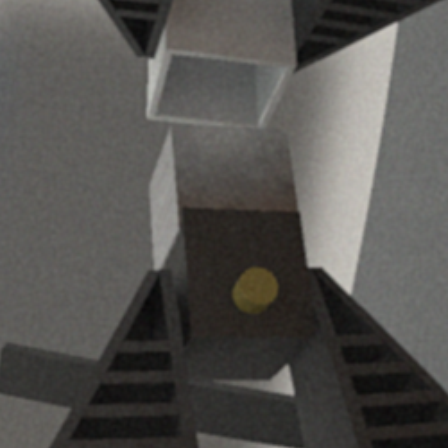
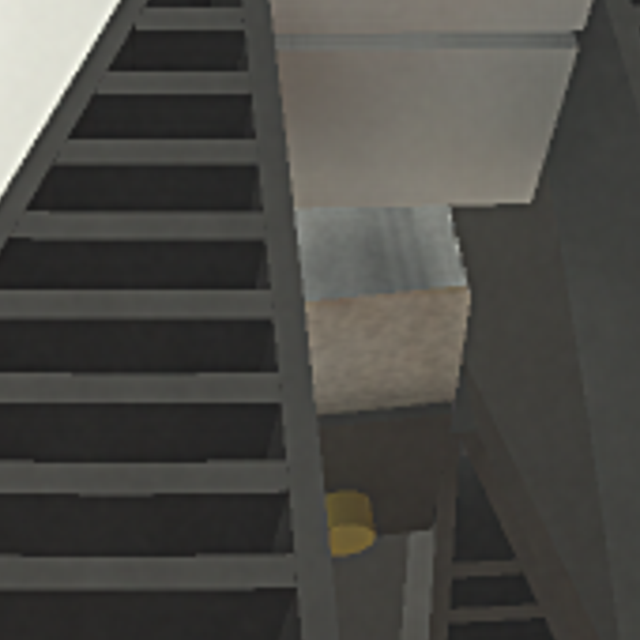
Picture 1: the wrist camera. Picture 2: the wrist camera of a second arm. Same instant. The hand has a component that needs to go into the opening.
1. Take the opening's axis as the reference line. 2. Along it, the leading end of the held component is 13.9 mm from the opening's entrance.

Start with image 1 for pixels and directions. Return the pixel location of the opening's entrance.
(218, 93)
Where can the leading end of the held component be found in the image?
(214, 155)
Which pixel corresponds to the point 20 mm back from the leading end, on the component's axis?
(225, 260)
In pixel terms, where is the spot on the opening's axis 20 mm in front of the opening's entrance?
(218, 189)
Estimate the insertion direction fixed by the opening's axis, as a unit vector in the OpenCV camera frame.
[0.07, -0.91, 0.41]
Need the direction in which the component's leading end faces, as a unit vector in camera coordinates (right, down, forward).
[-0.02, -0.90, 0.44]
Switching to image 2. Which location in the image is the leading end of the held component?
(338, 212)
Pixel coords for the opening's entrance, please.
(368, 97)
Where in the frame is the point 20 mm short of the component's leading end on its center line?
(329, 348)
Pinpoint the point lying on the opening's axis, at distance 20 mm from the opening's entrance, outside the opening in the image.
(337, 246)
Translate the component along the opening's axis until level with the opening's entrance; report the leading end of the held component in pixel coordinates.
(359, 105)
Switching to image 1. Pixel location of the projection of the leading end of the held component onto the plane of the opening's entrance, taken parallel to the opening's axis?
(214, 89)
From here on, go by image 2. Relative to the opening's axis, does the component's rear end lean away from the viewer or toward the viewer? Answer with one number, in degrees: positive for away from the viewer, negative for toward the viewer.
-0.8
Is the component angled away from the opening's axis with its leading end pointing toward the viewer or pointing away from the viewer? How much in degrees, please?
0.8 degrees away
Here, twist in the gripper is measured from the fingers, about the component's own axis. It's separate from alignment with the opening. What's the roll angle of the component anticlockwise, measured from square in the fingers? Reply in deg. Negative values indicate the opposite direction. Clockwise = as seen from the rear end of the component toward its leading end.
-5.1
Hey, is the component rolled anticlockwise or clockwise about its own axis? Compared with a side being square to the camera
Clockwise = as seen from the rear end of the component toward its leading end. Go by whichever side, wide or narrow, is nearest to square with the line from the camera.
Clockwise
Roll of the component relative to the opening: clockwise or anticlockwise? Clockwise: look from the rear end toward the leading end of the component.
Clockwise
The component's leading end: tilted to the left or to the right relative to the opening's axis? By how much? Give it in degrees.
5.3 degrees left
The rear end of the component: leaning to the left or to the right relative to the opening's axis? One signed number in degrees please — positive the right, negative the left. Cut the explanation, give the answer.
5.3
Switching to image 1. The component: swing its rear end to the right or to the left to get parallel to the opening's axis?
Left
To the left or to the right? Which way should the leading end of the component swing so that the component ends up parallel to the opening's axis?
Right
